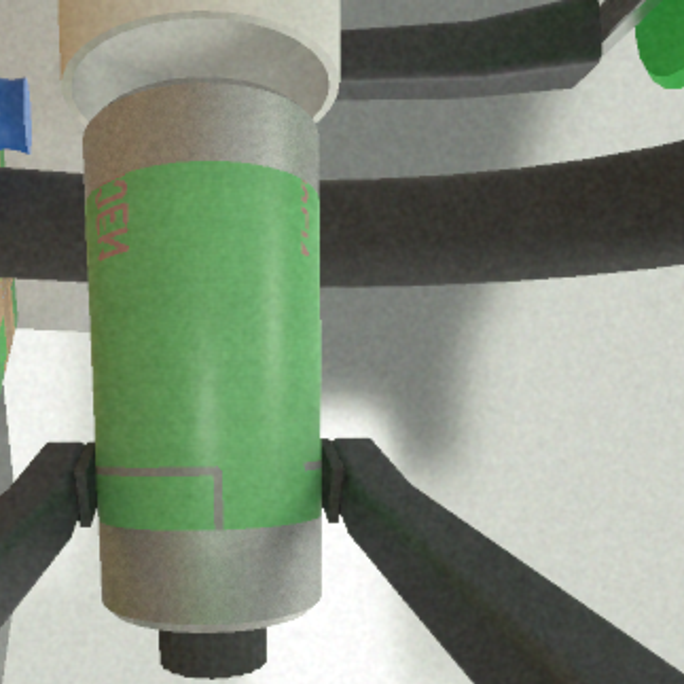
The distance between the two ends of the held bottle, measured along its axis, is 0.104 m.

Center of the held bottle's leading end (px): (200, 137)
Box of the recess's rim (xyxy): [71, 19, 328, 153]
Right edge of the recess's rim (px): (326, 97)
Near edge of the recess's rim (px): (199, 18)
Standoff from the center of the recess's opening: 0.9 cm
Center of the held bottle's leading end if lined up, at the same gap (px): (201, 148)
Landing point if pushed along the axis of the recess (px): (199, 86)
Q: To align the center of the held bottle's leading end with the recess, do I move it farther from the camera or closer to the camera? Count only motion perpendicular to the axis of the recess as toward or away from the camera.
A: Farther
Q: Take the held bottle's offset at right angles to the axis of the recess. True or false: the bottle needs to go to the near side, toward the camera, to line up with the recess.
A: False
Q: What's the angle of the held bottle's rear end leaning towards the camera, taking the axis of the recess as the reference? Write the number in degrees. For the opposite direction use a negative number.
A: 1
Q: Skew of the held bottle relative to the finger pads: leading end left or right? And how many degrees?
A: Left, 1°
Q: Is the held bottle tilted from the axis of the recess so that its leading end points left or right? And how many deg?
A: Left, 1°
